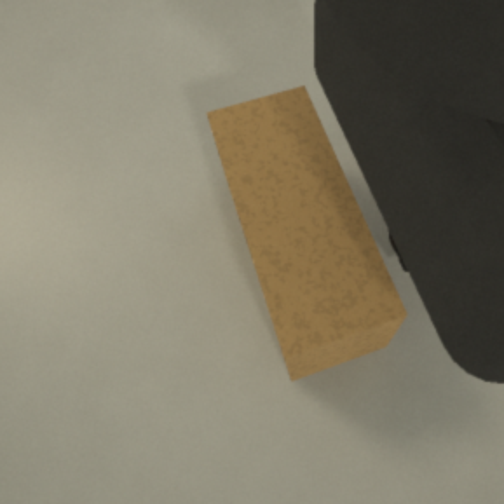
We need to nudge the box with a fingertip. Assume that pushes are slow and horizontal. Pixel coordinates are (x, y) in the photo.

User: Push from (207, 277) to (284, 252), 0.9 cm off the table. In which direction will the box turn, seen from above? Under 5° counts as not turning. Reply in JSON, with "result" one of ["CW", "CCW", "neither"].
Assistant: {"result": "neither"}
